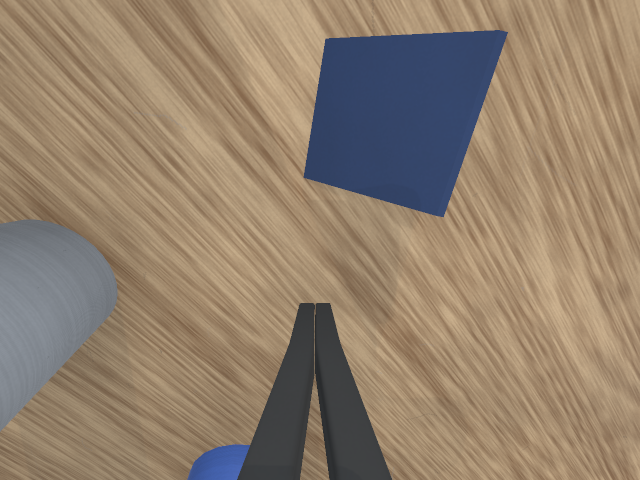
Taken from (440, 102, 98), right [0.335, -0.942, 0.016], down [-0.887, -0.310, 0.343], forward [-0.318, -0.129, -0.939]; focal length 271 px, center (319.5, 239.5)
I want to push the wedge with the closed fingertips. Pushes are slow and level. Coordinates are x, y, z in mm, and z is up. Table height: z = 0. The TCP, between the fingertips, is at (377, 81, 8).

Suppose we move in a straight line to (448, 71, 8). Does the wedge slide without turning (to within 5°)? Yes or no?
No
